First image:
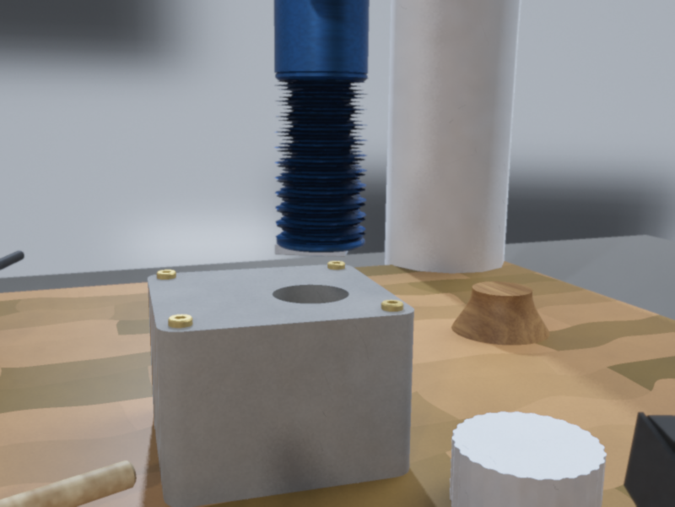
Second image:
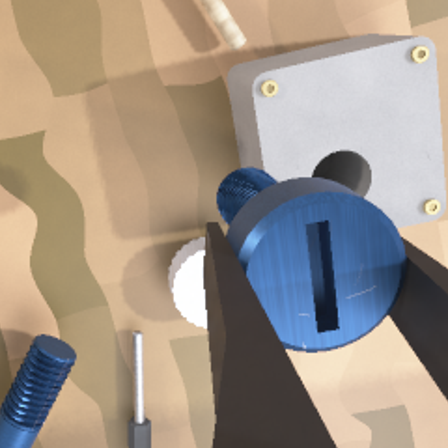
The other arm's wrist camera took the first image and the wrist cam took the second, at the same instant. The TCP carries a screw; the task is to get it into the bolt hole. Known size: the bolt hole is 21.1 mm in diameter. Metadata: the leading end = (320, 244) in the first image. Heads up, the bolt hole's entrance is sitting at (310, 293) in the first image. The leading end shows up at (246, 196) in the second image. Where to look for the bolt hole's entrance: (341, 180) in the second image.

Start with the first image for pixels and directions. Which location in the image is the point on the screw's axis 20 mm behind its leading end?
(321, 151)
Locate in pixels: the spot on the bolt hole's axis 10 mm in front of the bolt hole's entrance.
(310, 257)
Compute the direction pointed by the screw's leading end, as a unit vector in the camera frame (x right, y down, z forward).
[-0.01, 0.98, 0.20]
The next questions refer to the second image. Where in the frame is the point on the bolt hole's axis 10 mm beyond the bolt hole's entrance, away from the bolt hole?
(351, 186)
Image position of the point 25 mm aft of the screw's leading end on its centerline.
(264, 216)
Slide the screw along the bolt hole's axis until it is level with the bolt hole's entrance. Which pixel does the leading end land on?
(233, 182)
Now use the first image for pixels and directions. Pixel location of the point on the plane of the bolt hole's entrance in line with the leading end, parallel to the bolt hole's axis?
(320, 335)
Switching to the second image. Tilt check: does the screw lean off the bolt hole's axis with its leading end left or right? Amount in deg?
0.0 degrees
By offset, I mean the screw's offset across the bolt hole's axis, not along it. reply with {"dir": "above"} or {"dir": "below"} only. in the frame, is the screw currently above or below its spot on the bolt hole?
{"dir": "below"}
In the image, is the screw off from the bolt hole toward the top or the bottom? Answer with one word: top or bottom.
bottom
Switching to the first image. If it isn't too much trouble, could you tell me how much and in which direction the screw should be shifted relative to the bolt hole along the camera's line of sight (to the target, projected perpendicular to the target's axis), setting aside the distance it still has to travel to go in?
37 mm away from the camera
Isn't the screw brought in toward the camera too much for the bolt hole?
Yes
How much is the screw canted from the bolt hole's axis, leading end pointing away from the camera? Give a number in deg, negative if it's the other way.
0.0
